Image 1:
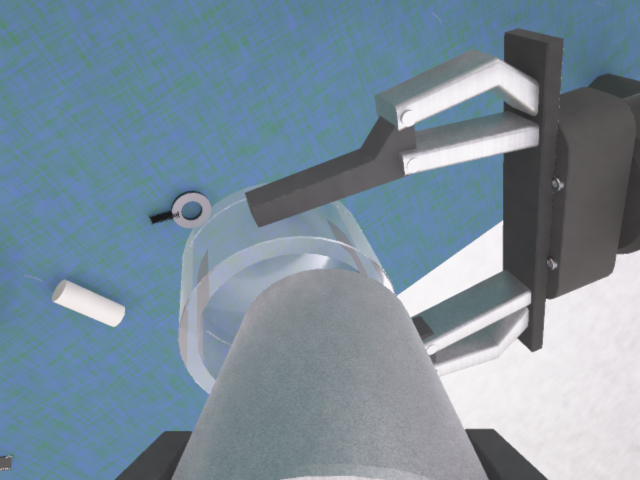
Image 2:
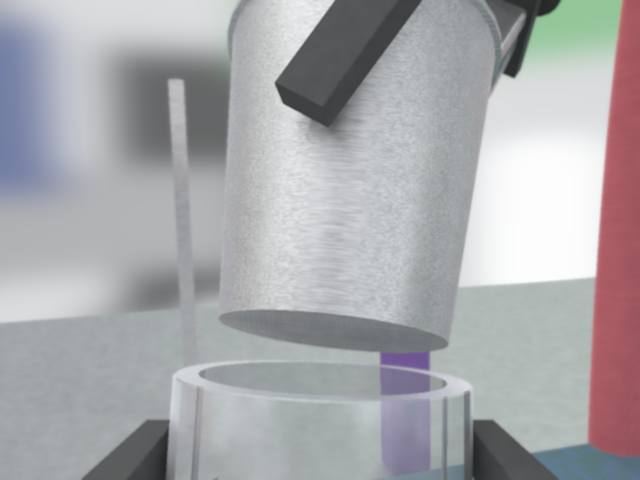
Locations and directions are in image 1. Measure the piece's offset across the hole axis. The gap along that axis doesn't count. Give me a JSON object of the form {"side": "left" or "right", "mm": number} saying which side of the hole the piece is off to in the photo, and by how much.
{"side": "right", "mm": 9.4}

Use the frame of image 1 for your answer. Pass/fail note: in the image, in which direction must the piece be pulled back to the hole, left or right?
Left

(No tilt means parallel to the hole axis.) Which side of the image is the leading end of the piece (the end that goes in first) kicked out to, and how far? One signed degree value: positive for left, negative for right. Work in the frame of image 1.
-11°

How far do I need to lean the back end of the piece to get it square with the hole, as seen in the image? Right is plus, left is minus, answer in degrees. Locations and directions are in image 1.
11°

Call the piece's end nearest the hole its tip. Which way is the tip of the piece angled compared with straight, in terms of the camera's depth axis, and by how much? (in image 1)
Away from the camera, 4°

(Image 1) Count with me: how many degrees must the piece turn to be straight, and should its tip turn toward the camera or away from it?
4 degrees, toward the camera.

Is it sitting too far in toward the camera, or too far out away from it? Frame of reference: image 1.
Too far in toward the camera

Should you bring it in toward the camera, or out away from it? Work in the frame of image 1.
Out away from it
